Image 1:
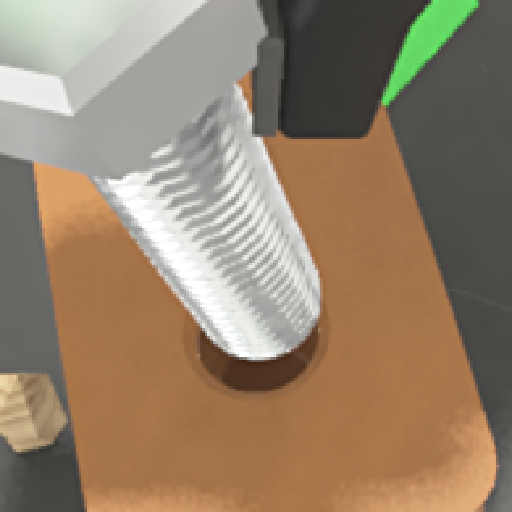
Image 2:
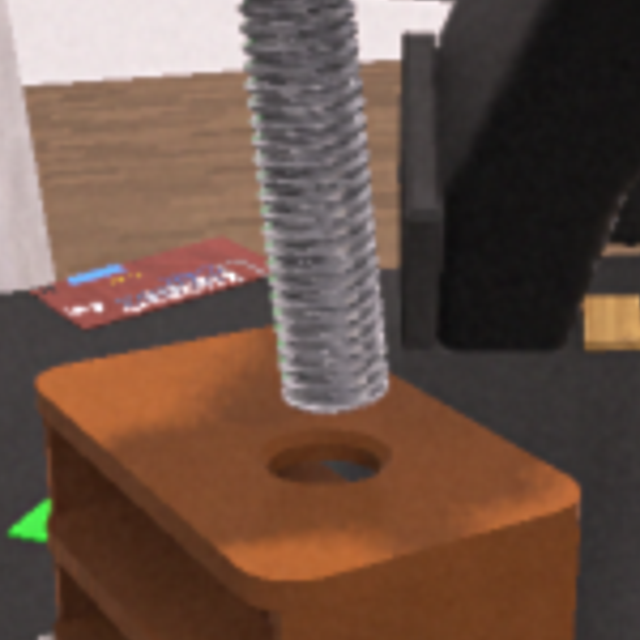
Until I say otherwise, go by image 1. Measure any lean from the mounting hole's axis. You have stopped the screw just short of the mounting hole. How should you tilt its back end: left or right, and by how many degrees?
Right, 7°

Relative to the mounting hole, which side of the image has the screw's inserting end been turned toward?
Right

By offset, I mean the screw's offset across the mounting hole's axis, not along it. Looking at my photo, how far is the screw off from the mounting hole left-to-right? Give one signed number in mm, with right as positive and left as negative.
+1.9 mm

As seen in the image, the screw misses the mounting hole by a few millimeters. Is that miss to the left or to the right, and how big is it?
To the right, 1.9 mm

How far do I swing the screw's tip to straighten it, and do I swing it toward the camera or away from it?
3°, toward the camera
